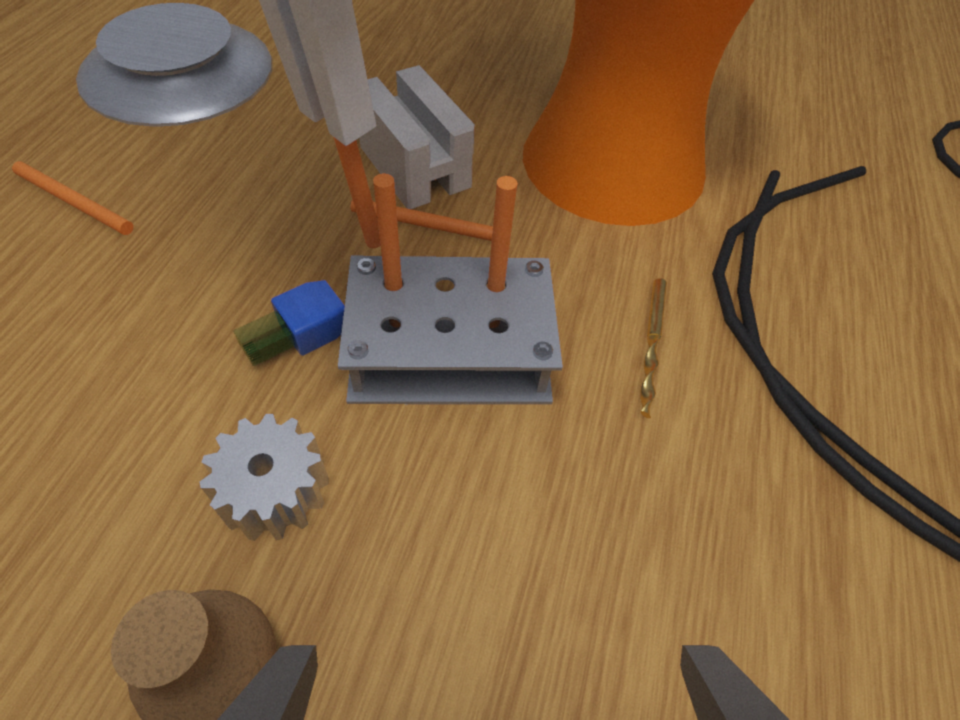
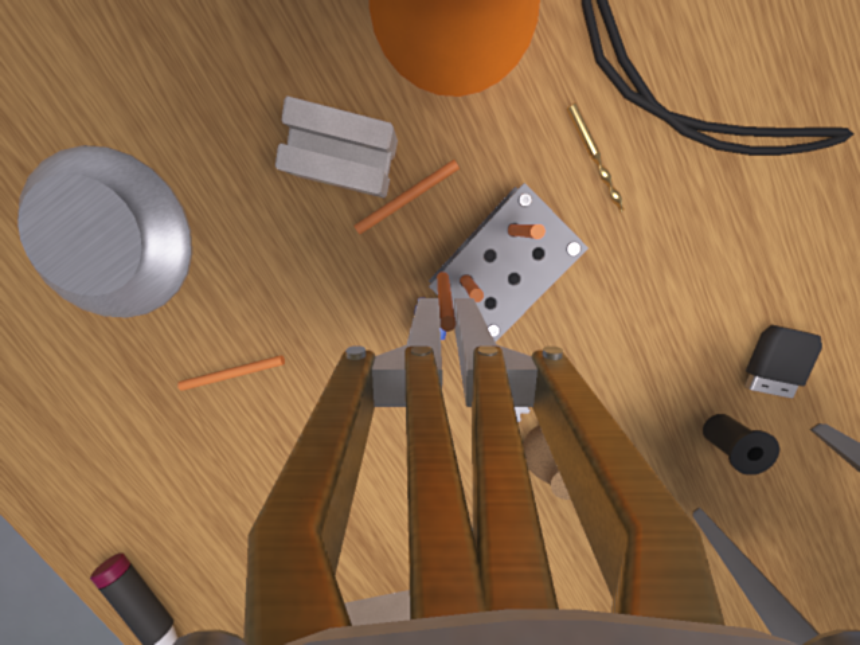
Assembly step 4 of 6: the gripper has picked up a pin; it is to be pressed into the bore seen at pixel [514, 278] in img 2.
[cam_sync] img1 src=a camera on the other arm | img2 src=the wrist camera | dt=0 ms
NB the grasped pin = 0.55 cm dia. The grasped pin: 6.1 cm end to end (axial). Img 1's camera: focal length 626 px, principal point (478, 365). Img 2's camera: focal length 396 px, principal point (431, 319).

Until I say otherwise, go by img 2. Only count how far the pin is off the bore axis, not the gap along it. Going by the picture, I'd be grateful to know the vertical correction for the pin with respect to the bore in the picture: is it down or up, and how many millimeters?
Down, 2 mm

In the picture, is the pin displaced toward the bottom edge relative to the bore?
No

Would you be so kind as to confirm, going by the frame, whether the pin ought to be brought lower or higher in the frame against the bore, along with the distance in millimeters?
Lower, 2 mm

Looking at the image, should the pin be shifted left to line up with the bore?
No

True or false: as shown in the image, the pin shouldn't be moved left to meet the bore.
True

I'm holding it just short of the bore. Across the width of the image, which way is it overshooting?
To the left.

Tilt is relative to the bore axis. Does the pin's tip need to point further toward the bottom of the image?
Yes
